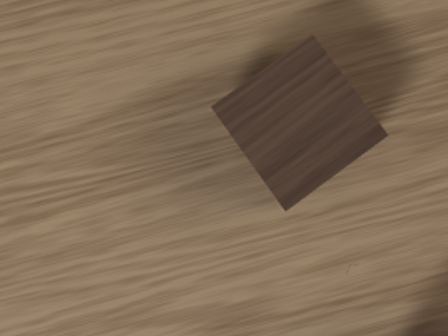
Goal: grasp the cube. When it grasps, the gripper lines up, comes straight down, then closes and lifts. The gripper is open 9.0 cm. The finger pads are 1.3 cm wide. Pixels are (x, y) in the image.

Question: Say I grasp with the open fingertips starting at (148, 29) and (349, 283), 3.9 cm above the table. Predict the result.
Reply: The fingers miss it, and close on air.
